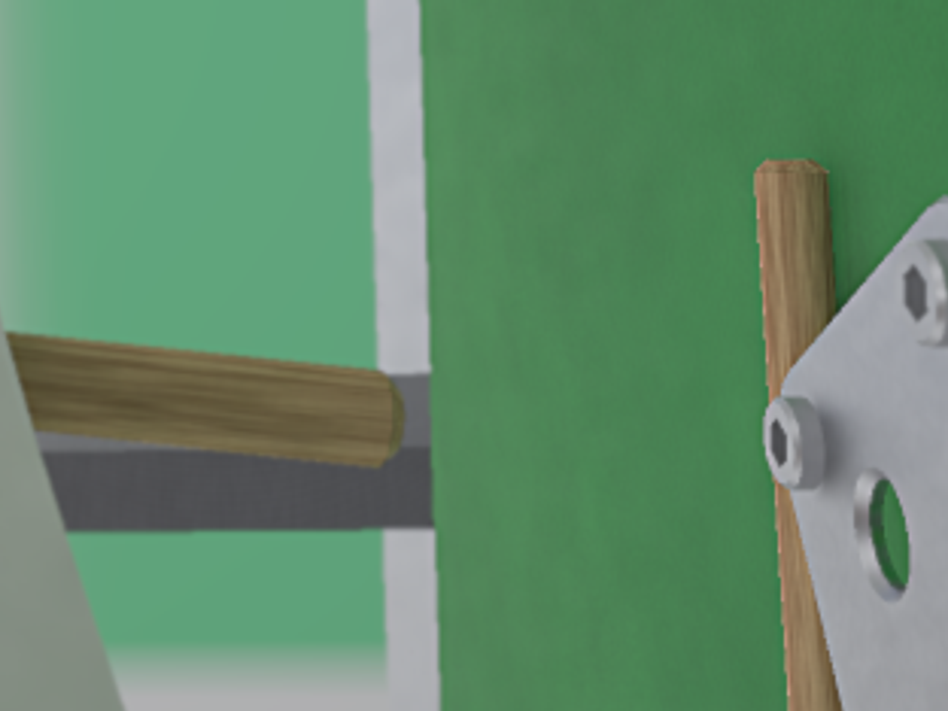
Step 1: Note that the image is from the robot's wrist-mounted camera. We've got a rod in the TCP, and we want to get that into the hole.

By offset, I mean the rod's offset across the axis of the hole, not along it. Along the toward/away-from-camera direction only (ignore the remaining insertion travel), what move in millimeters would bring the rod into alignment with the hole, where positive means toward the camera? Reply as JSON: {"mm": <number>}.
{"mm": 7.2}

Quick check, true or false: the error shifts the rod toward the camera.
False

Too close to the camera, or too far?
Too far.

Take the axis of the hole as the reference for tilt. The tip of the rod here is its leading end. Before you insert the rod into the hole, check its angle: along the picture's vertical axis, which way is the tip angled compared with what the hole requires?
Down

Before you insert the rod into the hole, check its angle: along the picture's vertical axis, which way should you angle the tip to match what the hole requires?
Up

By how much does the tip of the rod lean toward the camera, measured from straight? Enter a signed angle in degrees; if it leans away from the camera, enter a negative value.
-5°

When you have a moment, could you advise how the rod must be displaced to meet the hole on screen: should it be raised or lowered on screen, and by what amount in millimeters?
Lowered, 7.6 mm
